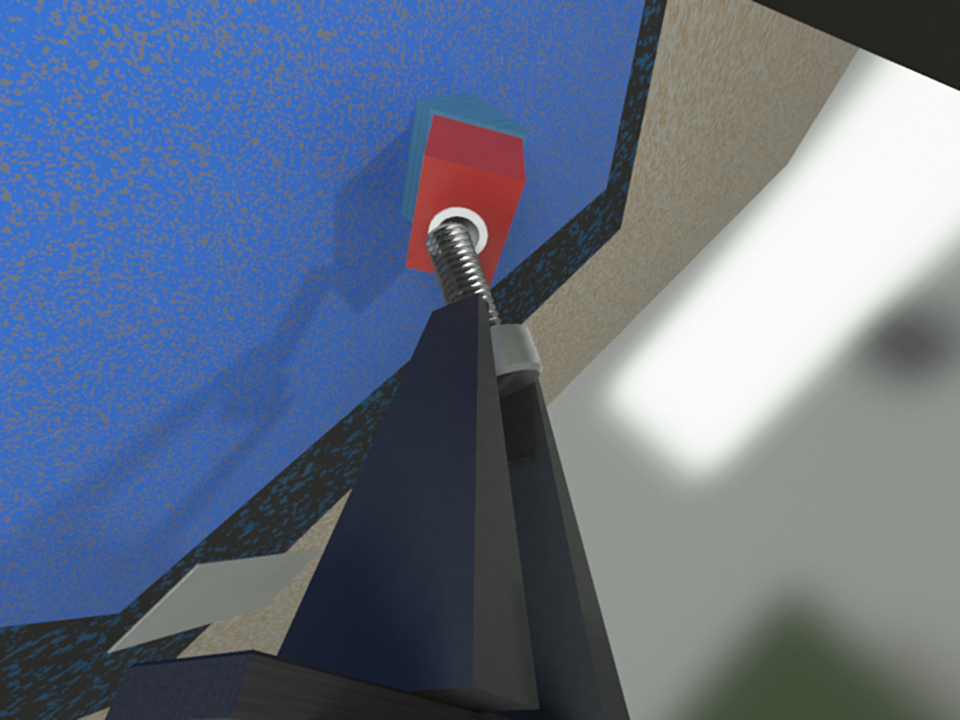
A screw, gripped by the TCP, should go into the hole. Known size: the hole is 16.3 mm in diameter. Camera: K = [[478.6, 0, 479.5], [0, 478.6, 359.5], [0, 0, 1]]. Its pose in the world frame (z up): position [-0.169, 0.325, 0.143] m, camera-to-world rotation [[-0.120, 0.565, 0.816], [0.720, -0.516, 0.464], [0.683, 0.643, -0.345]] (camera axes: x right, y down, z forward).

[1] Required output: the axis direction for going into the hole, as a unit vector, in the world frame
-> [0.13, 0.71, -0.69]
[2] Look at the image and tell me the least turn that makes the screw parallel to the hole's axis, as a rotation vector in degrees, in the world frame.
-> [22, -16, -12]
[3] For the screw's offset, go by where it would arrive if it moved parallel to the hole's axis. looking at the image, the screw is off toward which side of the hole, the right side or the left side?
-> the left side
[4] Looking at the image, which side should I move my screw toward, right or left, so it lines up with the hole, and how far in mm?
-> Right, 4.1 mm
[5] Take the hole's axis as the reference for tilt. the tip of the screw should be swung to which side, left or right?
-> right
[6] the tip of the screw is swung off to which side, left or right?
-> left
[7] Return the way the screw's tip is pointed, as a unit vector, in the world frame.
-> [-0.22, 0.39, -0.89]
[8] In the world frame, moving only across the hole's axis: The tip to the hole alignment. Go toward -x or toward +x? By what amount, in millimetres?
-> +x, 5.7 mm
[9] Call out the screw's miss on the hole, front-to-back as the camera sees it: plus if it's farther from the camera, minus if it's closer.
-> -5.6 mm
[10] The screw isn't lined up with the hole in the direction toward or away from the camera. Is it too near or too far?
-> Too near
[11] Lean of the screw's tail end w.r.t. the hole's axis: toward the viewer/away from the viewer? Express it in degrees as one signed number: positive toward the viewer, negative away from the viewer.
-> -20
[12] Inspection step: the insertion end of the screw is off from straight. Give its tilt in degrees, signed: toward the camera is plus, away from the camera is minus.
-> 20°
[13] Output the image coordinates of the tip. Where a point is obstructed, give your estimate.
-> [446, 235]
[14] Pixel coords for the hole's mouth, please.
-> [457, 235]
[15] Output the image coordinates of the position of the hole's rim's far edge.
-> [455, 253]
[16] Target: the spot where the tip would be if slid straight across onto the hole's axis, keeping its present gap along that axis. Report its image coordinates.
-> [456, 250]
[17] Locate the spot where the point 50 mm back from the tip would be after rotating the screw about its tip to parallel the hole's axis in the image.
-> [433, 336]
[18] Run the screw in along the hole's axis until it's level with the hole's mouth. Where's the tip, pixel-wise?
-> [448, 220]
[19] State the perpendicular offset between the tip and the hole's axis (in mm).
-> 7.0 mm
